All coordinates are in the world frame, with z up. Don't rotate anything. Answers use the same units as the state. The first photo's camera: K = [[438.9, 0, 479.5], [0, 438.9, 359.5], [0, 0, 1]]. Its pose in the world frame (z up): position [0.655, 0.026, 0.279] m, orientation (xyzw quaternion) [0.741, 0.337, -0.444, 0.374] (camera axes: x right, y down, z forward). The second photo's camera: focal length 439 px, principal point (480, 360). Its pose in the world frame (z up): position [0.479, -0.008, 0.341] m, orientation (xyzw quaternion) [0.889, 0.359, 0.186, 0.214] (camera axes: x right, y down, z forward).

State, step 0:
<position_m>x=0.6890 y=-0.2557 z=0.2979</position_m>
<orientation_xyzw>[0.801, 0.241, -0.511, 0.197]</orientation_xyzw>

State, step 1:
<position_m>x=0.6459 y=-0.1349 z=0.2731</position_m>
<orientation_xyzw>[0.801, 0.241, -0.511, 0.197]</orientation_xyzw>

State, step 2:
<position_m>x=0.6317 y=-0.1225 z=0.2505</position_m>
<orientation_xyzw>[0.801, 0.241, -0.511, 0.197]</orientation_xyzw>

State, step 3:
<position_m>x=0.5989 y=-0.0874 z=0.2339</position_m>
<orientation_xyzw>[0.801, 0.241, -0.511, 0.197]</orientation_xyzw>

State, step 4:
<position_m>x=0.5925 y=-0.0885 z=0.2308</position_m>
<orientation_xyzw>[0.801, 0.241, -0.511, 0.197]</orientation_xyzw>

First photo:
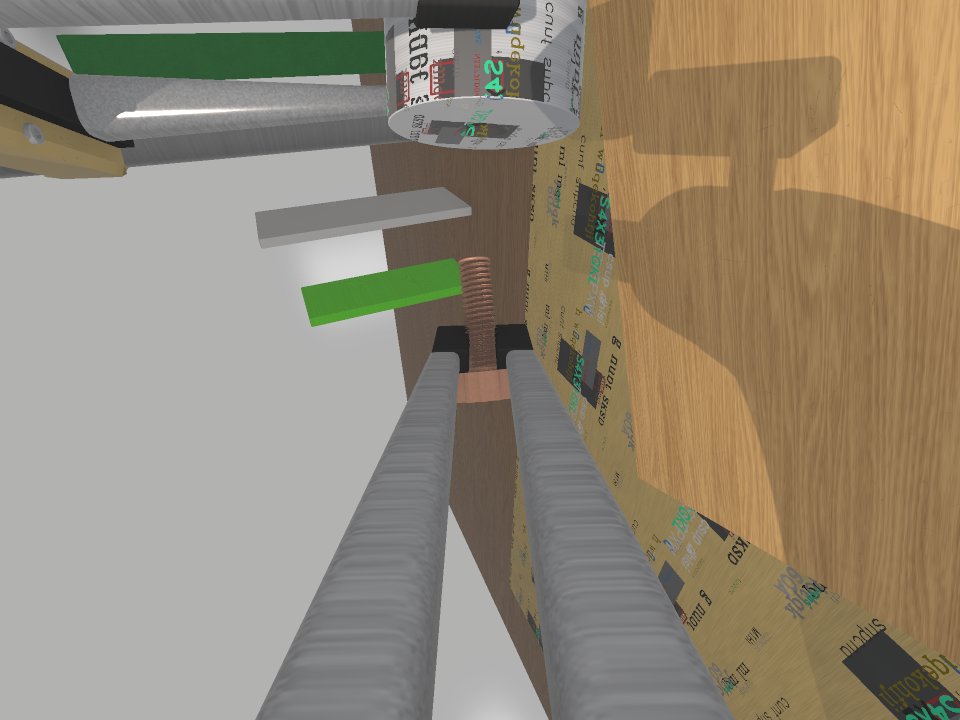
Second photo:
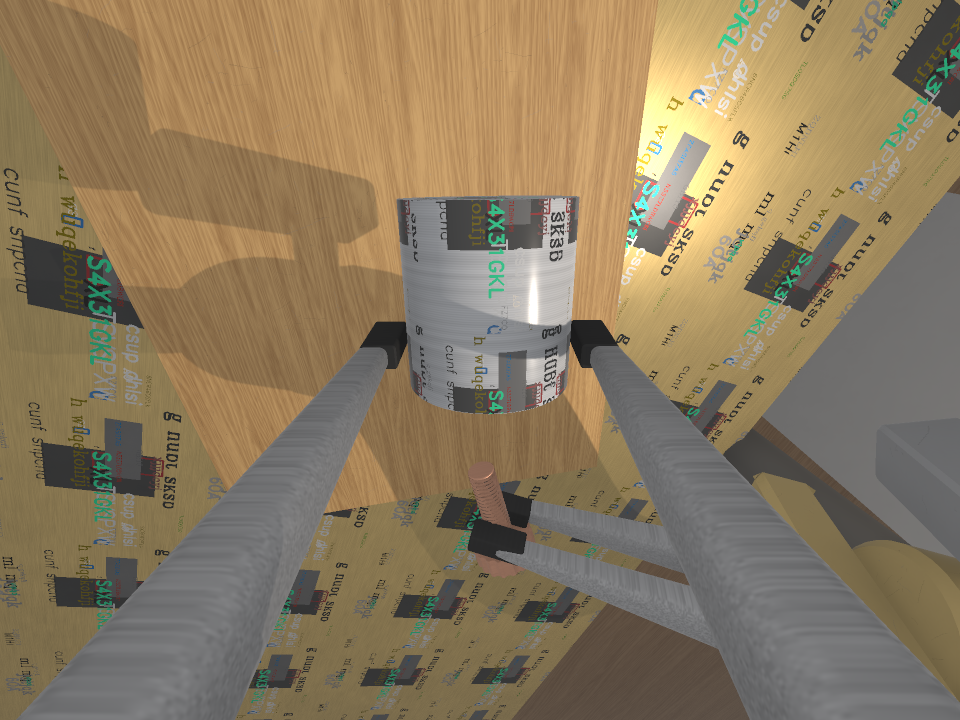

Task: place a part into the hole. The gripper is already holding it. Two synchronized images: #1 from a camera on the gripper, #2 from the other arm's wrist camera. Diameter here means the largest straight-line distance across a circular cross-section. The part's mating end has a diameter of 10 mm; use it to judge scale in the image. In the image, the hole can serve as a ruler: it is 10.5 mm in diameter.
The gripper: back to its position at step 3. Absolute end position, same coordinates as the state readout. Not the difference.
x=0.5989 y=-0.0874 z=0.2339
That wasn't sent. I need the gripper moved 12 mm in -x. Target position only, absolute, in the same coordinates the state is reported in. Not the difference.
x=0.5805 y=-0.0885 z=0.2308
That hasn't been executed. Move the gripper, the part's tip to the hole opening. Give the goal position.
x=0.5695 y=-0.0632 z=0.2229
